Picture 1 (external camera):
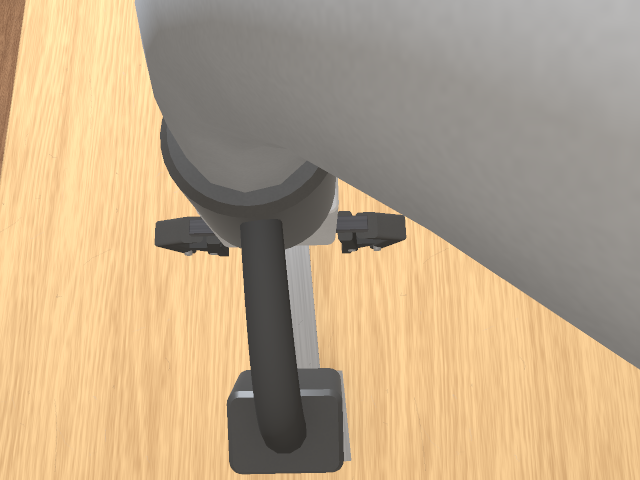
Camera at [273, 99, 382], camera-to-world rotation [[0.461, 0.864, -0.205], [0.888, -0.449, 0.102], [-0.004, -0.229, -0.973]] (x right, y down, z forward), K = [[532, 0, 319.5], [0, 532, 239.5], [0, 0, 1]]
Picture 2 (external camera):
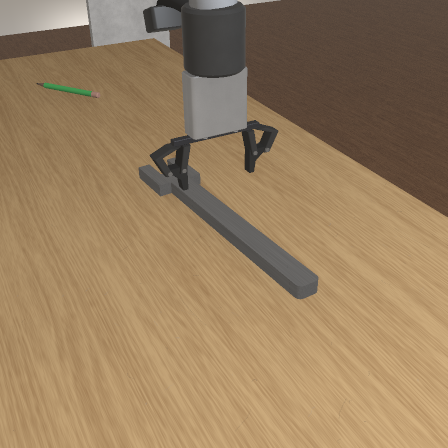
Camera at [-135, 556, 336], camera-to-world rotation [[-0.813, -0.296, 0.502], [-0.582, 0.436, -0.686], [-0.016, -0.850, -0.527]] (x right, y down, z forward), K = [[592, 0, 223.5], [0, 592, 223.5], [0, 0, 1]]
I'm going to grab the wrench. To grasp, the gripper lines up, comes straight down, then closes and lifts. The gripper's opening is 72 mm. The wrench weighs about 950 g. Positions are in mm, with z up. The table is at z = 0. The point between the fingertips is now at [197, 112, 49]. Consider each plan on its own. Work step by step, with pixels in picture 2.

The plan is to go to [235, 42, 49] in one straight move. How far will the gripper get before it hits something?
Path of the gripper's tip: [217, 178] to [226, 147]
Height above the table: 49 mm to 49 mm
Nothing is in the way.
Answer: All the way

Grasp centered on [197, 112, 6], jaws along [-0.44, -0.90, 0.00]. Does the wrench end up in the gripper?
Open fingertips: [188, 222] and [246, 205]
Their height above the table: 6 mm
Way in: clear.
The fingers overlap it by 9 mm from their tips.
Width at the pads: 25 mm
Once gripped, the pads press on it head-on.
Weight: about 950 g
Center of mass: [214, 212], 3 mm horizontally from the middle of where it's gripped
The pads can hold that.
Answer: Yes

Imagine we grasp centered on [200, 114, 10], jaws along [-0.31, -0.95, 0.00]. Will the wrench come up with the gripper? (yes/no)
Open fingertips: [187, 221] and [241, 200]
Their height above the table: 10 mm
Way in: clear.
The fingers overlap it by 4 mm from their tips.
Width at the pads: 25 mm
Once gripped, the pads press on it about 5° from head-on.
Weight: about 950 g
Center of mass: [214, 212], 1 mm horizontally from the middle of where it's gripped
The pads can hold that.
Answer: yes

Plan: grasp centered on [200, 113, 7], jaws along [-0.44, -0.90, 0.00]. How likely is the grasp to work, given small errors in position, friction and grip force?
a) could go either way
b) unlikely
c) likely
Open fingertips: [185, 221] and [243, 204]
Their height above the table: 7 mm
Way in: clear.
The fingers overlap it by 7 mm from their tips.
Width at the pads: 24 mm
Once gripped, the pads press on it head-on.
Weight: about 950 g
Center of mass: [214, 212], 0 mm horizontally from the middle of where it's gripped
The pads can hold that.
Answer: c

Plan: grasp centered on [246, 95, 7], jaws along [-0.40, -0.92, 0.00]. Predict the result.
Open fingertips: [164, 203] and [219, 186]
Their height above the table: 7 mm
Way in: clear.
The fingers overlap it by 7 mm from their tips.
Width at the pads: 24 mm
Once gripped, the pads press on it head-on.
Weight: about 950 g
Center of mass: [214, 212], 48 mm horizontally from the middle of where it's gripped
That's more twist than the pads can resist.
Answer: It swings in the fingers, since they grip too far from its center of mass.
